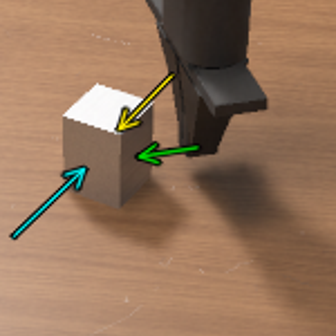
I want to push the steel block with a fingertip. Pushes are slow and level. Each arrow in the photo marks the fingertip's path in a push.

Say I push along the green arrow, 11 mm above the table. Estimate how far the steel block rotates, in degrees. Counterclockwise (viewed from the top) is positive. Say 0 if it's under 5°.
0

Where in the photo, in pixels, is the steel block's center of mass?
[108, 146]

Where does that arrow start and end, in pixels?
From [197, 147] to [139, 156]
